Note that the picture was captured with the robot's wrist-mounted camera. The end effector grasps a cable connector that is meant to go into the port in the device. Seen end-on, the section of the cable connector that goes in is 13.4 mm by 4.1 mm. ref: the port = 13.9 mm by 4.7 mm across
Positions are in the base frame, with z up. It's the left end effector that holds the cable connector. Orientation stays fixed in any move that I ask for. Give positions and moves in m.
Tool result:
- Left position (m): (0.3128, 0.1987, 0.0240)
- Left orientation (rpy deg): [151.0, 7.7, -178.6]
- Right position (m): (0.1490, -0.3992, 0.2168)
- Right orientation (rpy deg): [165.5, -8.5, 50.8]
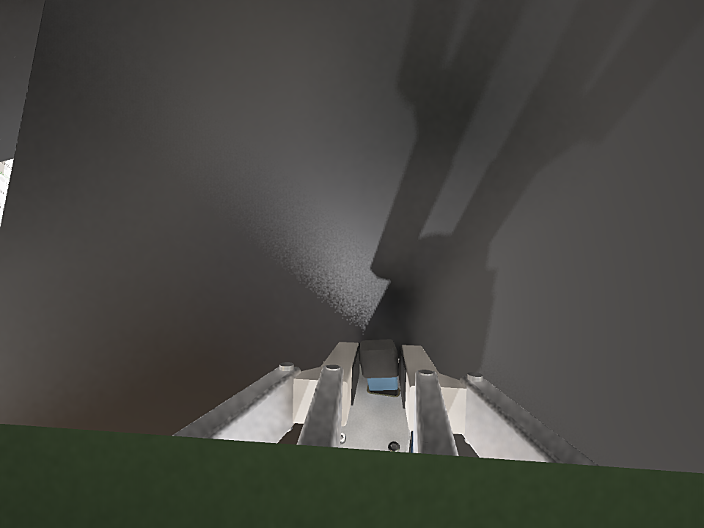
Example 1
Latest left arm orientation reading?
[151.0, 7.7, -178.6]
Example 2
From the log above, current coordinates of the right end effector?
(0.1490, -0.3992, 0.2168)
